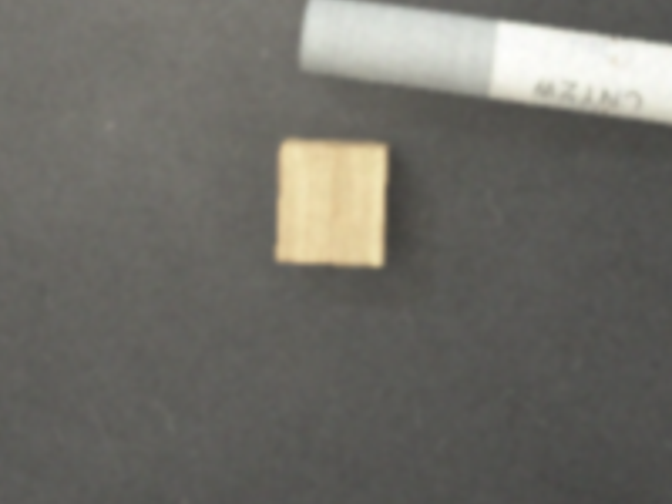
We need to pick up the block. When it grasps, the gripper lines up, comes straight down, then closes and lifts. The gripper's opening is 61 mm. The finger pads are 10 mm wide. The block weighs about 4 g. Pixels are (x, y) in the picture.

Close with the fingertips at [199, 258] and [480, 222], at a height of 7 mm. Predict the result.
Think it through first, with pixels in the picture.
Way in: clear.
The fingers overlap it by 5 mm from their tips.
Width at the pads: 22 mm
Once gripped, the pads press on it head-on.
Weight: about 4 g
Center of mass: [333, 201], 9 mm horizontally from the middle of where it's gripped
The pads can hold that.
Answer: It's held firmly, and lifts cleanly.
